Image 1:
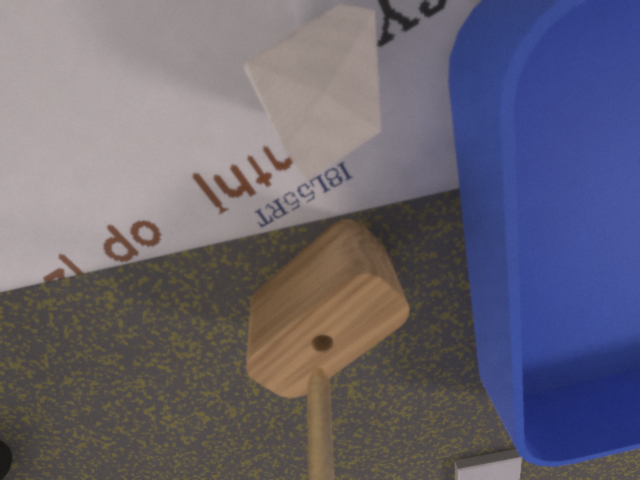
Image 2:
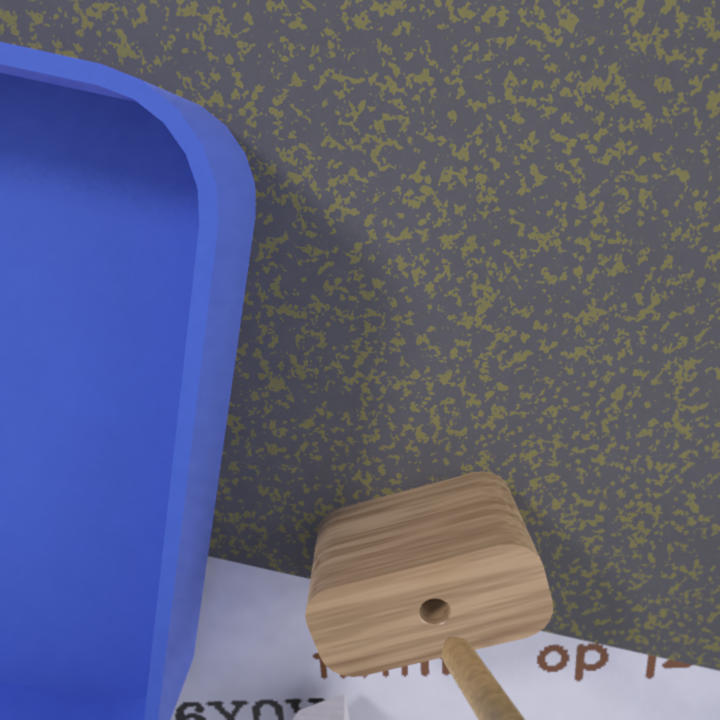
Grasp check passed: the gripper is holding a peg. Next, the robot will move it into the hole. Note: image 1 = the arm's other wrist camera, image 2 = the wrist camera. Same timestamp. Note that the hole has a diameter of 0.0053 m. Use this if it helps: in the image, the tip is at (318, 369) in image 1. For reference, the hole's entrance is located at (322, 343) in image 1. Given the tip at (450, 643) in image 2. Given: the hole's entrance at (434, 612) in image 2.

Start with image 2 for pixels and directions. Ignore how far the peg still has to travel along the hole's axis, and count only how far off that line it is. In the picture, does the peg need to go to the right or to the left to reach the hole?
It needs to go to the left.

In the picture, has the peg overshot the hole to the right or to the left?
It has overshot to the right.

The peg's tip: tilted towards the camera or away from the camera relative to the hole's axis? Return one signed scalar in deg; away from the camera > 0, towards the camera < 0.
14

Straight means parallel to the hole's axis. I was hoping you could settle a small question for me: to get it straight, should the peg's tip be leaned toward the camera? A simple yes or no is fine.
Yes
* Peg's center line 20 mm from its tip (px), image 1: (320, 468)
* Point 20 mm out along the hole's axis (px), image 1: (331, 415)
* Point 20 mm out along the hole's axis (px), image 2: (449, 714)
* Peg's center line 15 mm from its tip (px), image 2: (487, 699)
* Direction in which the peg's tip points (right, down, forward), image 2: [-0.19, -0.04, 0.98]
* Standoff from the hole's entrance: 7.2 mm
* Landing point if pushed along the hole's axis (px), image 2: (445, 611)
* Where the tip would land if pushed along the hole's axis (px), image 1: (315, 347)

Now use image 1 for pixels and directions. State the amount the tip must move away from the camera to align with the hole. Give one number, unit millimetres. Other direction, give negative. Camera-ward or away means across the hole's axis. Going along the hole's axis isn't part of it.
-0.8

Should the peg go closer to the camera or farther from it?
Closer
